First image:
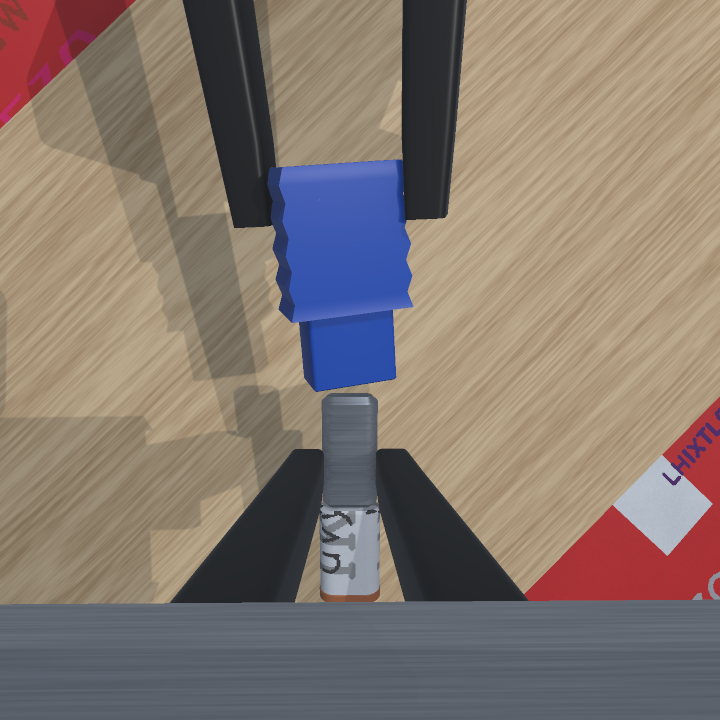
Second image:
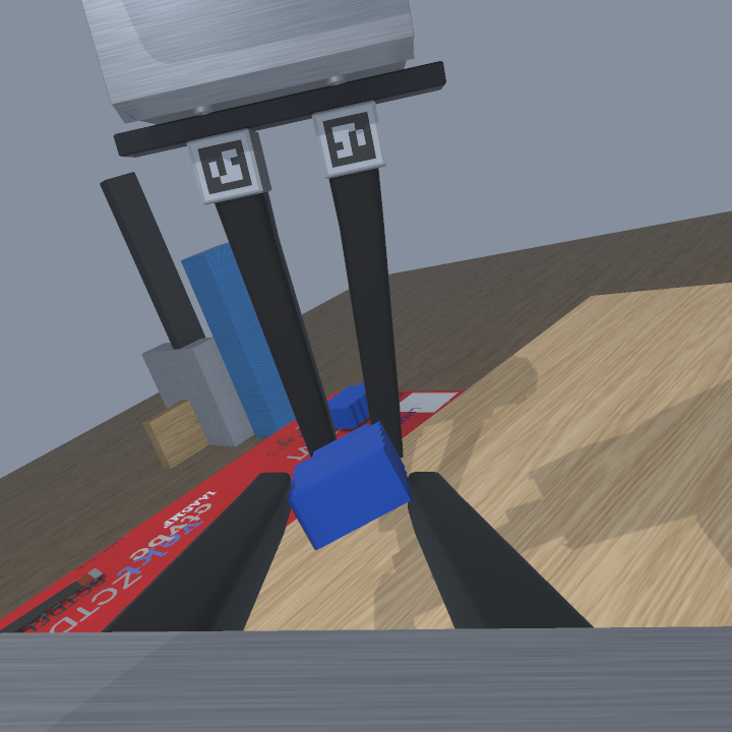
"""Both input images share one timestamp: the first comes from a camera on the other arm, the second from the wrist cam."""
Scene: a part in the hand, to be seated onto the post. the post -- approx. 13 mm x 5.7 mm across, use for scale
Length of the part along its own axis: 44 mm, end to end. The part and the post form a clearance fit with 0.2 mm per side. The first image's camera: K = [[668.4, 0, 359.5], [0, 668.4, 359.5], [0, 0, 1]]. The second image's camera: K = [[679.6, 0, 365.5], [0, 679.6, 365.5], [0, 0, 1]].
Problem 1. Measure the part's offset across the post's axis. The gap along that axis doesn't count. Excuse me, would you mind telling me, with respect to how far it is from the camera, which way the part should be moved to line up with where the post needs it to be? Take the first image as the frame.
Farther from the camera
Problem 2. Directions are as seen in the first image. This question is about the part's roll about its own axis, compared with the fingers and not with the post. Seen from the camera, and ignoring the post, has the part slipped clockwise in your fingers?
No
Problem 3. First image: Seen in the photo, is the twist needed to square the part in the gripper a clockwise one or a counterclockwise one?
It's a clockwise twist.
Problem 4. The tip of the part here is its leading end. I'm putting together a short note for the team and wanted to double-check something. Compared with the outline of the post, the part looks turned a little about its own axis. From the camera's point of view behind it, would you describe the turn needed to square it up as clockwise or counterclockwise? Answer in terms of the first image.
Clockwise
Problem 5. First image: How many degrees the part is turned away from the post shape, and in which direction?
17° counterclockwise
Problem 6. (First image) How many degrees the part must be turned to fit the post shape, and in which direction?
17° clockwise
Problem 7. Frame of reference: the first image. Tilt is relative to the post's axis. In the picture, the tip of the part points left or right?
right
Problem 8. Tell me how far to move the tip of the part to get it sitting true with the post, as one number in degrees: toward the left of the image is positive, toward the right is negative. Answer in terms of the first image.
4°
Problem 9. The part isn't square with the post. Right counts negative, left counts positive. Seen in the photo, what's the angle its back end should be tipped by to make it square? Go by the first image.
-4°
